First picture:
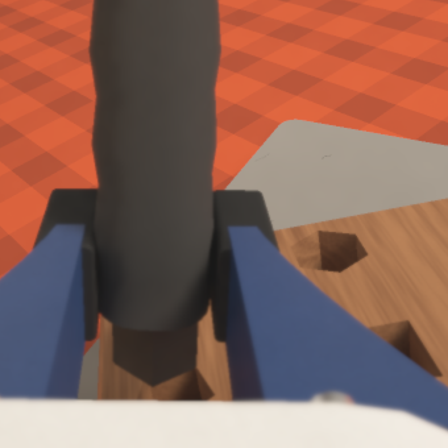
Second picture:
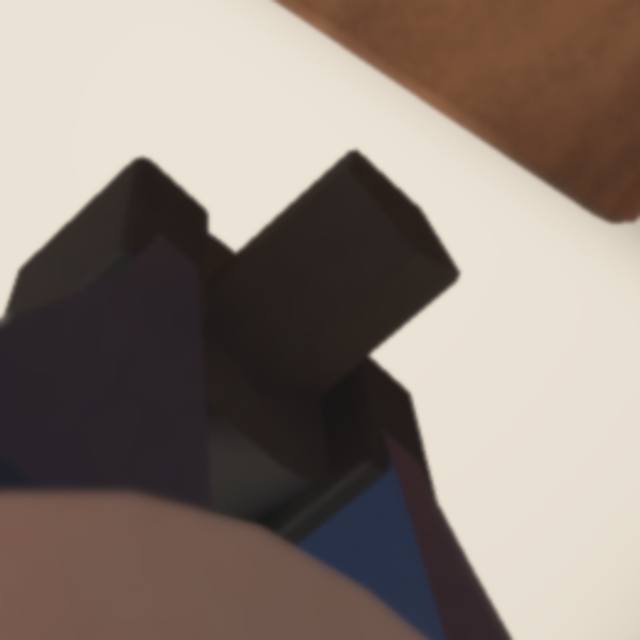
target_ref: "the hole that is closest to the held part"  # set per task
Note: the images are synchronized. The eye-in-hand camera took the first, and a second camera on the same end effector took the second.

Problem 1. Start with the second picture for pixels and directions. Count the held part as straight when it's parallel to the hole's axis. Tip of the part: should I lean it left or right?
Left.
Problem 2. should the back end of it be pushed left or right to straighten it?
right
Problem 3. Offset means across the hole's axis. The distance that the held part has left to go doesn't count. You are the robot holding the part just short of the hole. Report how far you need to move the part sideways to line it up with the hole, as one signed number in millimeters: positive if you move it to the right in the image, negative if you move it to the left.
-2.3 mm
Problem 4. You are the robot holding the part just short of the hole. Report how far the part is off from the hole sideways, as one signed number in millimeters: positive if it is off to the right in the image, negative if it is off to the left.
+2.3 mm
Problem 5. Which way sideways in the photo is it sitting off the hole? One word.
right
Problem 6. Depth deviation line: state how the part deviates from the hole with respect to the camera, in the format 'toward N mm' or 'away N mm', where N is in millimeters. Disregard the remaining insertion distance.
toward 1.8 mm
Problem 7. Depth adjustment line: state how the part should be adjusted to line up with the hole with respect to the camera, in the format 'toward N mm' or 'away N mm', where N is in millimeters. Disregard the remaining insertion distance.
away 1.8 mm
